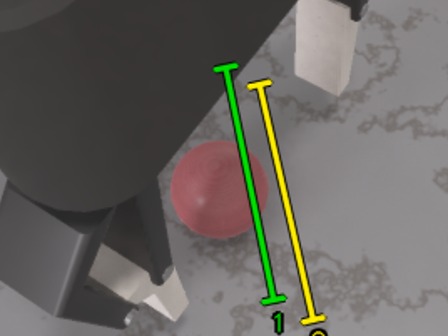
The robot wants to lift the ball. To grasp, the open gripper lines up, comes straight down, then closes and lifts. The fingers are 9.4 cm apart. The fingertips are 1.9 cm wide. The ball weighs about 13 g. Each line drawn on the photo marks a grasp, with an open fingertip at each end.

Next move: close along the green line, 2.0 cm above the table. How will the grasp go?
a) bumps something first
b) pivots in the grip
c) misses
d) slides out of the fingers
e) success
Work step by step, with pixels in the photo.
Open fingertips: (225, 67) and (273, 299)
Way in: clear.
The fingers overlap it by 1.5 cm from their tips.
Width at the pads: 3.2 cm
Once gripped, the pads press on it about 10° from head-on.
Weight: about 13 g
Center of mass: (219, 189), 0.9 cm horizontally from the middle of where it's gripped
The pads can hold that.
Answer: e
